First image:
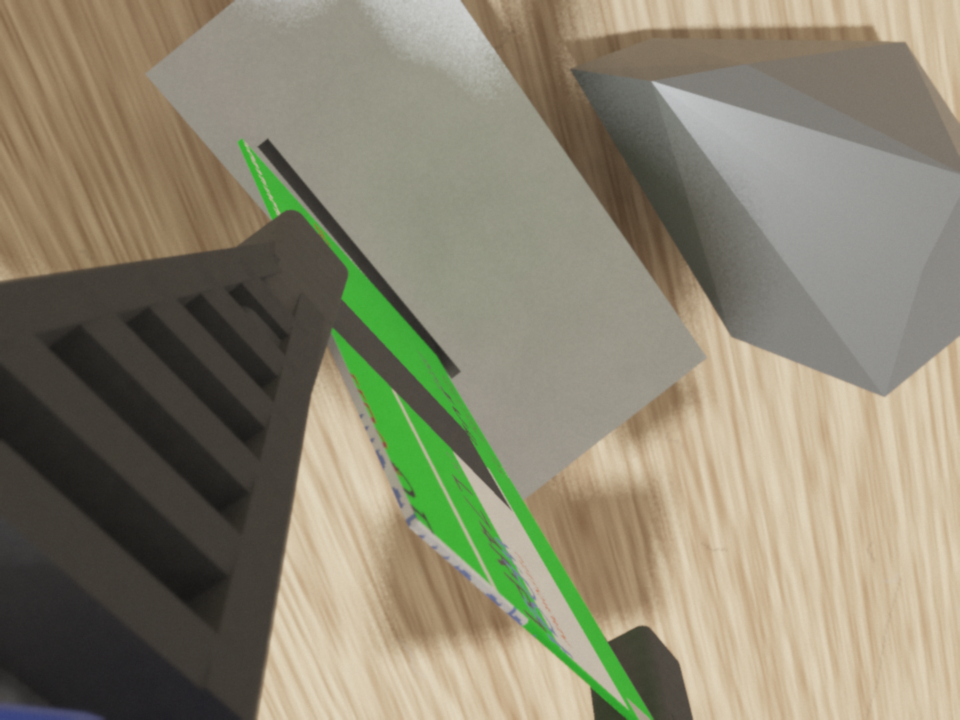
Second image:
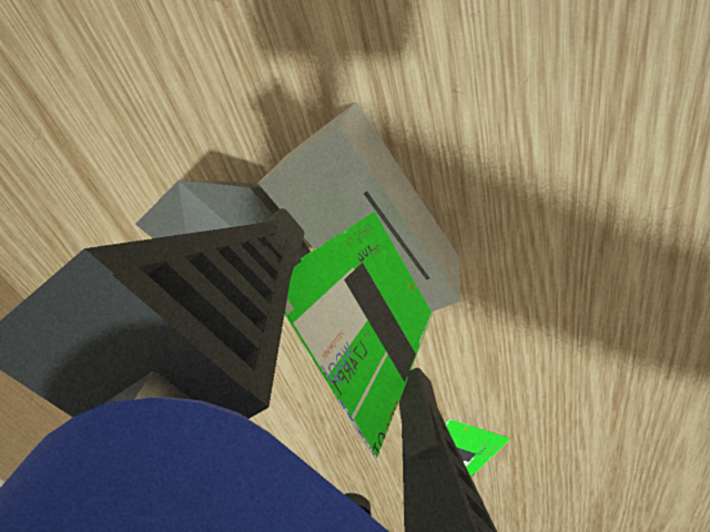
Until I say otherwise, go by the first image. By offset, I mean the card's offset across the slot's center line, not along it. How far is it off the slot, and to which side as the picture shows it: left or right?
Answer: 4 mm to the left
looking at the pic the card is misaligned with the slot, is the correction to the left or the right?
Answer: to the right
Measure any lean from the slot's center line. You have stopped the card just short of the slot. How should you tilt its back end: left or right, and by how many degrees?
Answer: Left, 9.5°
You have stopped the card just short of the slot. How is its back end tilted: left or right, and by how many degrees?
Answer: Right, 9.5°
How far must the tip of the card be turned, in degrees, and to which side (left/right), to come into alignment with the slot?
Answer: 9.5 degrees, right
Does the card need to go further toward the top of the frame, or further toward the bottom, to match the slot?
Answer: Further toward the bottom
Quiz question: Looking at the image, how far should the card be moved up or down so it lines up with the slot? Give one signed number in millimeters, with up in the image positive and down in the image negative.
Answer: -5 mm
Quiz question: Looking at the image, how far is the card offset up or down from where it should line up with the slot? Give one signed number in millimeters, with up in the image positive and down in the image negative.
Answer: +5 mm
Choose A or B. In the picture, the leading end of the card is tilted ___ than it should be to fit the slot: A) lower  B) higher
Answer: B
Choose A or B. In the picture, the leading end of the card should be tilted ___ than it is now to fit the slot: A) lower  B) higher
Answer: A
